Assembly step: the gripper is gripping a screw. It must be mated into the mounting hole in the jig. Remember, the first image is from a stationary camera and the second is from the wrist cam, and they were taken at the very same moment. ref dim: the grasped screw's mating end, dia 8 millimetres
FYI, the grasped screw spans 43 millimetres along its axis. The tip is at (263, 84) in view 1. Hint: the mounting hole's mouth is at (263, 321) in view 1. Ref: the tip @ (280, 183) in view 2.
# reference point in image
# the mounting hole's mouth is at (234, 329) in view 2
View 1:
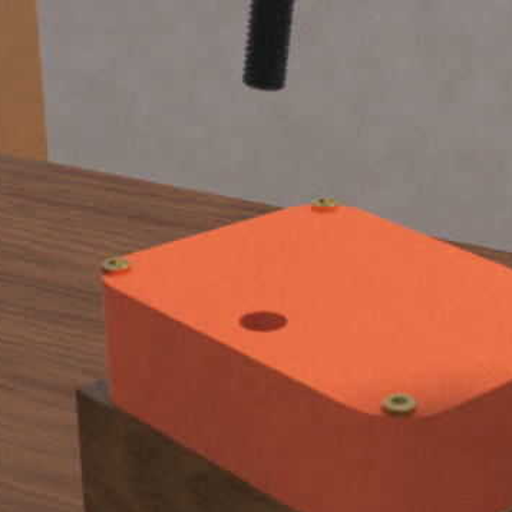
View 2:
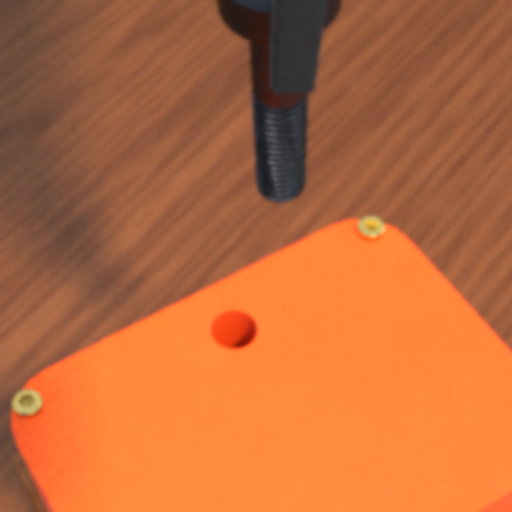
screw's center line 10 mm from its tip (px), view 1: (269, 30)
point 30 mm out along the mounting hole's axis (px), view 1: (261, 171)
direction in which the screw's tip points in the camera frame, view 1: [-0.17, 0.88, 0.45]
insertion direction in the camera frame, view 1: [-0.06, 0.90, 0.43]
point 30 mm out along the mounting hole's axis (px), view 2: (235, 233)
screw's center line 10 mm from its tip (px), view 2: (280, 142)
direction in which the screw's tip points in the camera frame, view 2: [0.06, 0.39, 0.92]
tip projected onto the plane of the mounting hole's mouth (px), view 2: (269, 336)
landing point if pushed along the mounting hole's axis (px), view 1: (265, 306)

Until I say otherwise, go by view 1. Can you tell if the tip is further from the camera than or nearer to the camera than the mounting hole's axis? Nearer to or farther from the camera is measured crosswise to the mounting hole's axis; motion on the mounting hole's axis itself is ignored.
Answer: further

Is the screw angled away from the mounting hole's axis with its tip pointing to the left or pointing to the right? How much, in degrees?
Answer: 6.3 deg left

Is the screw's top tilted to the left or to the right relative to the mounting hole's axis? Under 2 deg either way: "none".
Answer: right

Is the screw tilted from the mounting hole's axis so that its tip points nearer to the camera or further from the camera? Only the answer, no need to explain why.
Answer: further

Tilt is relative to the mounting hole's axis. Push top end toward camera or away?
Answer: away

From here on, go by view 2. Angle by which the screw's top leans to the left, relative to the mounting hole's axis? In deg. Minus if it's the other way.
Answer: +3.1

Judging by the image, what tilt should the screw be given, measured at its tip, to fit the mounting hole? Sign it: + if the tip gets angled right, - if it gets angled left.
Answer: -3.1°

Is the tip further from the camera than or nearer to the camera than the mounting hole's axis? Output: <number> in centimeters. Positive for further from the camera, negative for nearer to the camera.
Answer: -0.12
